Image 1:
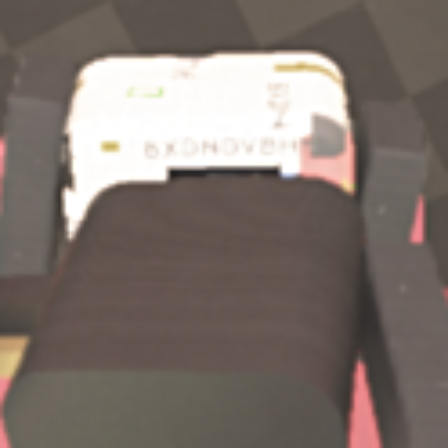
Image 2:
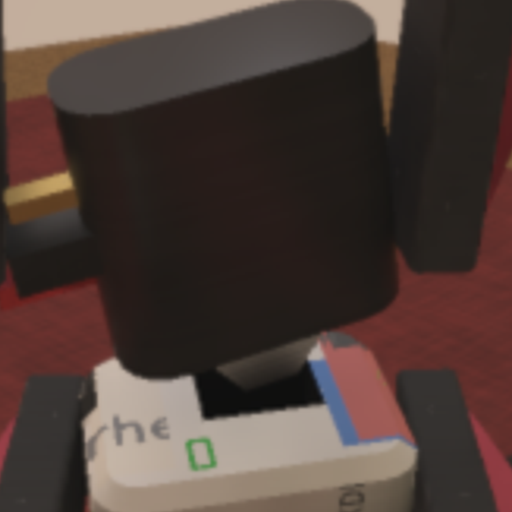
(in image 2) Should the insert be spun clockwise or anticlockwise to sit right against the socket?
clockwise
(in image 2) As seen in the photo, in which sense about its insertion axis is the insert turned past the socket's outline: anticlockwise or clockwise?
anticlockwise
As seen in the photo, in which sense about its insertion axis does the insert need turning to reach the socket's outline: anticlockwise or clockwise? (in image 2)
clockwise
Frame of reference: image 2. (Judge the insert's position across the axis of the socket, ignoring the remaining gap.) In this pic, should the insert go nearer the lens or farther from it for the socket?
Nearer
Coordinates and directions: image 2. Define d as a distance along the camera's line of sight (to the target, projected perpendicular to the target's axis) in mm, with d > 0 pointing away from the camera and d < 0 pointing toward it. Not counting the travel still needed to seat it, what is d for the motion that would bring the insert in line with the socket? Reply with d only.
-1.8
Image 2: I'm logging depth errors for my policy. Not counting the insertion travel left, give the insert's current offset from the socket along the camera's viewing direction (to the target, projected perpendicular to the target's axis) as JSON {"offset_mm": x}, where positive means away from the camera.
{"offset_mm": 1.8}
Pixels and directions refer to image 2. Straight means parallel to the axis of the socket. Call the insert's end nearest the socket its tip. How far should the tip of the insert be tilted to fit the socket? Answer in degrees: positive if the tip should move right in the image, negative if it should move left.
-8°
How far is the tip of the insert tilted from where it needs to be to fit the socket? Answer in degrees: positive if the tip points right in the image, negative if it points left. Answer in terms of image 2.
+8°
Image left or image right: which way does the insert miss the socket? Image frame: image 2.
Image right
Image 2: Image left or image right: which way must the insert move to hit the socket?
Image left
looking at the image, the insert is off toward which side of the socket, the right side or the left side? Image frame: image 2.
the right side
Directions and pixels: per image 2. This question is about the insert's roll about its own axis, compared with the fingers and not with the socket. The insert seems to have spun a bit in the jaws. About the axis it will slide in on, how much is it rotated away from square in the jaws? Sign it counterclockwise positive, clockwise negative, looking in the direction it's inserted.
9°
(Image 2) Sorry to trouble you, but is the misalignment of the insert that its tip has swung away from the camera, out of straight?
Yes
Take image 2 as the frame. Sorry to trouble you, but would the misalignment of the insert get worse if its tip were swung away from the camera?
Yes
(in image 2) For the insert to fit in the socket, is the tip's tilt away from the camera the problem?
Yes
